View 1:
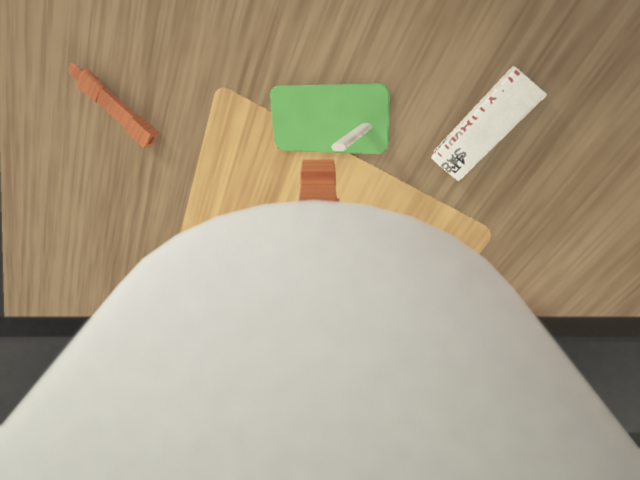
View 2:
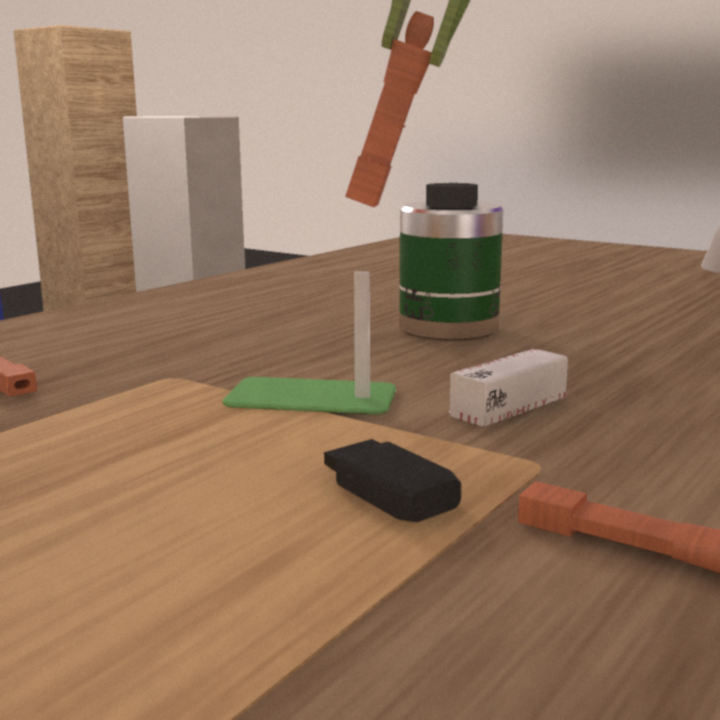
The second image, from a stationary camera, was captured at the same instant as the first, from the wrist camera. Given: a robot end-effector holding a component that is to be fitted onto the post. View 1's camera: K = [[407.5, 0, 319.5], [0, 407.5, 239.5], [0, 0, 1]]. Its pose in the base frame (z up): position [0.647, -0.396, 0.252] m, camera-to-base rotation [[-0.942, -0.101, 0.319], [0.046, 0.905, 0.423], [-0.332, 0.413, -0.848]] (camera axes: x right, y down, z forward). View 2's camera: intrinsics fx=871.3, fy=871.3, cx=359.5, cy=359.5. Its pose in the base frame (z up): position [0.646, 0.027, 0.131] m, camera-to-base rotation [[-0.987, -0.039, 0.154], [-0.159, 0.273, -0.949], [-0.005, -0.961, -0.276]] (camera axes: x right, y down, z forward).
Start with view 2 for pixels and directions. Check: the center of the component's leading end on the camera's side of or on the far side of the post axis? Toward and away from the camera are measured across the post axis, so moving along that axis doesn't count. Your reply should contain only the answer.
Camera's side
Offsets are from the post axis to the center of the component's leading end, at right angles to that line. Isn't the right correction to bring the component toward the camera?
No
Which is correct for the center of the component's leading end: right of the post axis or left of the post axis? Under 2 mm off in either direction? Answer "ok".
ok
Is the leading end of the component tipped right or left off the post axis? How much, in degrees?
19° left
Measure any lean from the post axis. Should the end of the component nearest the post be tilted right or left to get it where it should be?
right
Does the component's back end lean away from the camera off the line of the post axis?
No
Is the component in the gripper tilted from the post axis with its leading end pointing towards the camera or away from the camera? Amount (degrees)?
4° away
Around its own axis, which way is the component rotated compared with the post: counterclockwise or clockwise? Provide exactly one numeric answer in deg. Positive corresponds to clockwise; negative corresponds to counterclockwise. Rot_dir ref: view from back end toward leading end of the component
3
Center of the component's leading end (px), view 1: (318, 171)
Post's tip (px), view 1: (338, 147)
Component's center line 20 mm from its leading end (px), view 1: (318, 186)
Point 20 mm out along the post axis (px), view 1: (325, 157)
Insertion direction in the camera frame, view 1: [0.33, -0.41, 0.85]
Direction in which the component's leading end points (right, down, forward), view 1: [0.00, -0.44, 0.90]
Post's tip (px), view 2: (361, 272)
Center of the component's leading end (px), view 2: (361, 201)
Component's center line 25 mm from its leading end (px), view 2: (380, 145)
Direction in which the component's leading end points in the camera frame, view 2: [-0.32, 0.89, 0.33]
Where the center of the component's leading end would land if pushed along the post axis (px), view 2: (362, 273)
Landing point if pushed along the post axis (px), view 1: (339, 153)
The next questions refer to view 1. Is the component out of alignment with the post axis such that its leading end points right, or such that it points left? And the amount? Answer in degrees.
19° left
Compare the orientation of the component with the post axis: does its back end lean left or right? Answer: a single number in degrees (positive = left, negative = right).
-19
